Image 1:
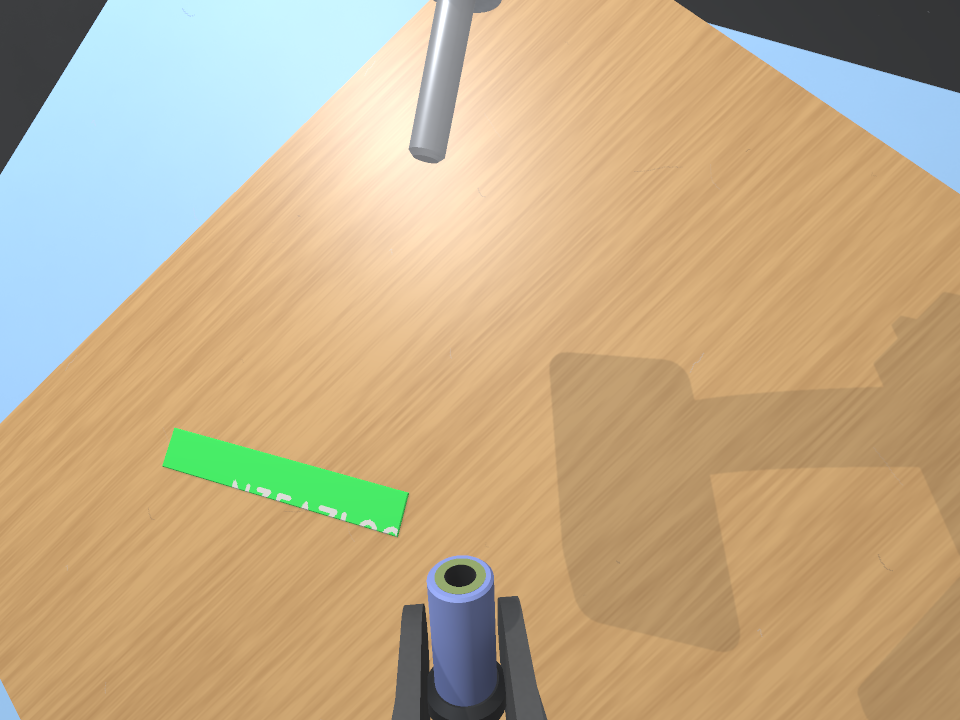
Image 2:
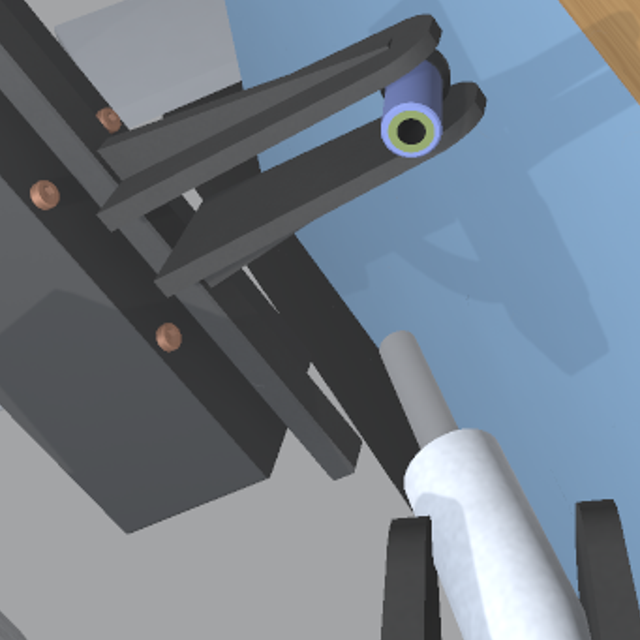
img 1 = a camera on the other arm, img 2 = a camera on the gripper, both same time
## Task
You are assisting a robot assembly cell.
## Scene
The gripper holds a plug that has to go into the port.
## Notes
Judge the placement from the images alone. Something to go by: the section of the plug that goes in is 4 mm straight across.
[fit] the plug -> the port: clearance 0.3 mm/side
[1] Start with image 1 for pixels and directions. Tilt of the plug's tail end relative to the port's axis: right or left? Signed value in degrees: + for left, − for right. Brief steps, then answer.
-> Tip at (425, 159)
10 mm back along its center line: (443, 65)
If it were straight, that would be at (419, 55)
The difference has a component of 24.1 px right
At about 9.58 px/mm, that's 24.1 / 9.58 = 2.5 mm
Its tail end leans asin(2.5 / 10) = 14° that way, so its tip points left
Answer: -14

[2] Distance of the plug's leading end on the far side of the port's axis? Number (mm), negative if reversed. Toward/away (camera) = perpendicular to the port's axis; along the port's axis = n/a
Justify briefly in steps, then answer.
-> Image 1: tip at (425, 159), port at (460, 575)
Image 2: tip at (396, 342), port at (411, 131)
Let g be the gap along the axis, d the offset away from image 1's camera, and s the offset to the right in image 1
s ≈ -1.3 mm
In image 1 it looks 42.3 mm out along the axis: 0.76 g + 0.65 d + 0.01 s = 42.3
In image 2 it looks 22.3 mm out along the axis: 0.43 g - 0.53 d + 0.73 s = 22.3
Solving: g = 55.0 mm, d = 0.8 mm
Answer: 0.8

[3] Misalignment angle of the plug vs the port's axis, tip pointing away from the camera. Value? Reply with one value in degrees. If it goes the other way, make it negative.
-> -14
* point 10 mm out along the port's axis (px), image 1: (456, 515)
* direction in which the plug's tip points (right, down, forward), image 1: [-0.20, 0.98, 0.08]
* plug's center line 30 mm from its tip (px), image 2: (501, 576)
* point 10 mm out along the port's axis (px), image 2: (409, 161)
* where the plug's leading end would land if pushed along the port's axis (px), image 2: (410, 123)
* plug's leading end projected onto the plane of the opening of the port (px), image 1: (451, 573)

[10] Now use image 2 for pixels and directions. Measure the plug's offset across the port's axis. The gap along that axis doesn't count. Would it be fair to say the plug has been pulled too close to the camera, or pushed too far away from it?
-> pulled
